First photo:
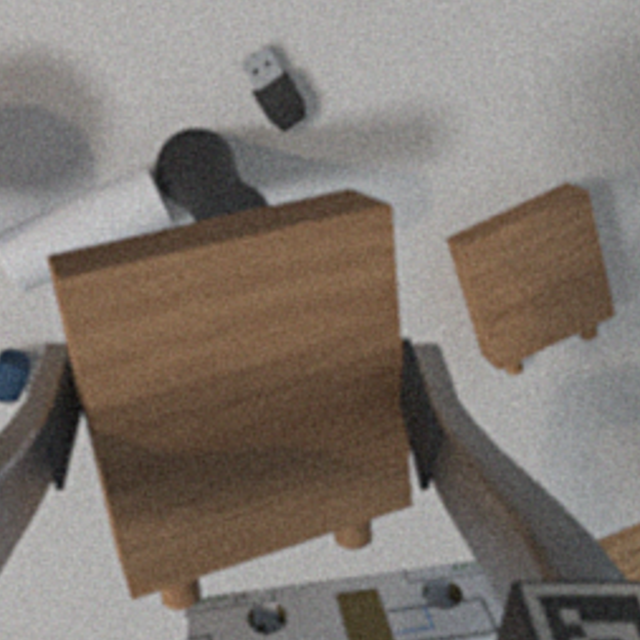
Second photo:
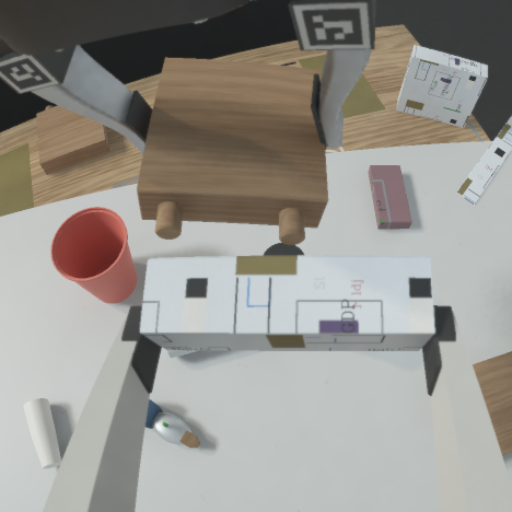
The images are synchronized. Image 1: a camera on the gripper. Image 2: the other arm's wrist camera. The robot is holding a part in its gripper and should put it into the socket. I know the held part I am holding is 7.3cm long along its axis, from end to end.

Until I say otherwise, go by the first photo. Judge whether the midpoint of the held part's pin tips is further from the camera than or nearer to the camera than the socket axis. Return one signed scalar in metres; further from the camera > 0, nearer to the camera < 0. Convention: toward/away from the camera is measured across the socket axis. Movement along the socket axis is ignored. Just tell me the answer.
-0.0013

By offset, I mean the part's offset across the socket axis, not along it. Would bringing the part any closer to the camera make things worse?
Yes

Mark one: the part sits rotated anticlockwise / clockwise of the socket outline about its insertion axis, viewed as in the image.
anticlockwise

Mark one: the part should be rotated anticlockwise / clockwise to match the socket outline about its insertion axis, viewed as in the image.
clockwise

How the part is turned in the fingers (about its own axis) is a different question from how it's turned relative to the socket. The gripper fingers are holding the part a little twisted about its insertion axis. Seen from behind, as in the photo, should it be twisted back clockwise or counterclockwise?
Clockwise

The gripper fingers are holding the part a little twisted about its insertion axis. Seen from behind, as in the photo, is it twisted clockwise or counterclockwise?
Counterclockwise

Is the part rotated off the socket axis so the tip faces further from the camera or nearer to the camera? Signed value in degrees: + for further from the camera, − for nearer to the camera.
-6

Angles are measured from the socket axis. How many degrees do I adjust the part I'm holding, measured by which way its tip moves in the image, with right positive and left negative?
-4°

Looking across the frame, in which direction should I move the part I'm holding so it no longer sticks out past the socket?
To the right.

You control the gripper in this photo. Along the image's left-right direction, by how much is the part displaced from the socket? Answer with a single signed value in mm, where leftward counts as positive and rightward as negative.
+17.5 mm

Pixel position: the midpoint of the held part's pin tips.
(270, 568)

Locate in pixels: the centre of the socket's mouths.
(355, 605)

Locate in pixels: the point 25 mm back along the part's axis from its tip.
(254, 465)

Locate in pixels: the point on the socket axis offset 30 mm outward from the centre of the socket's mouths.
(355, 496)

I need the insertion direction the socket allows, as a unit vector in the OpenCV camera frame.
[0.07, 0.88, 0.47]

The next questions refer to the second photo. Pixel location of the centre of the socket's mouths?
(285, 272)

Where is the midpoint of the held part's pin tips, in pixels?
(230, 236)

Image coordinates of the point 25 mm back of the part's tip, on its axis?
(233, 171)

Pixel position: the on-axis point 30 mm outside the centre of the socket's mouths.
(289, 182)

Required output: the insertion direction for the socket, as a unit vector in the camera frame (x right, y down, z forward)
[0.00, 0.97, -0.24]

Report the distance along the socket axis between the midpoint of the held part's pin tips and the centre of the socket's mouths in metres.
0.0125 m

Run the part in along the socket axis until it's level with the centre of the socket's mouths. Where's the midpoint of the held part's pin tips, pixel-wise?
(227, 274)

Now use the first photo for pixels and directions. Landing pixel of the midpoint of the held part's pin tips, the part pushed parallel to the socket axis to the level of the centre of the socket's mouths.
(273, 611)
